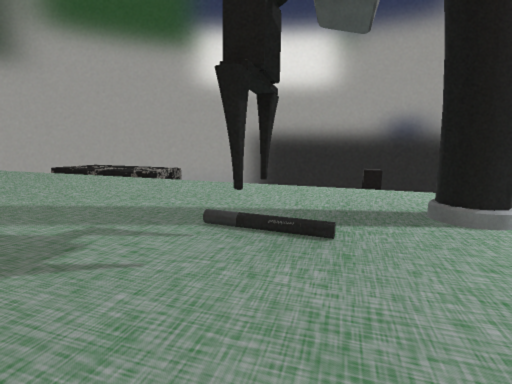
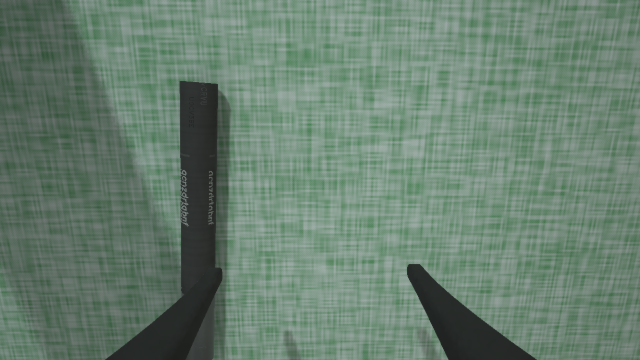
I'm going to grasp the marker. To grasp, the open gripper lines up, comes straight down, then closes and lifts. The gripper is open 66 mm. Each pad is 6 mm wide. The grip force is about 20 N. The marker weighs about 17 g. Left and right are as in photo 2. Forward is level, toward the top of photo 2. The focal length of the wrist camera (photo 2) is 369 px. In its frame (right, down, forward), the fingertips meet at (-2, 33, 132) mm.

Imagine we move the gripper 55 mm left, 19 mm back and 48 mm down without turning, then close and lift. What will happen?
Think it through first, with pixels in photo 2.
Open fingertips: (135, 262) and (270, 260)
Their height above the table: 8 mm
Way in: clear.
The fingers overlap it by 8 mm from their tips.
Width at the pads: 15 mm
Once gripped, the pads press on it about 5° from head-on.
Weight: about 17 g
Center of mass: (198, 232), 15 mm horizontally from the middle of where it's gripped
The pads can hold that.
Answer: It's held firmly, and lifts cleanly.

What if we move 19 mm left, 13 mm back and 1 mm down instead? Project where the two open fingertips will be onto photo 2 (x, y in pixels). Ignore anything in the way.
(174, 306) and (354, 302)

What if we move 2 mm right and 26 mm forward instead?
(222, 202) and (416, 199)
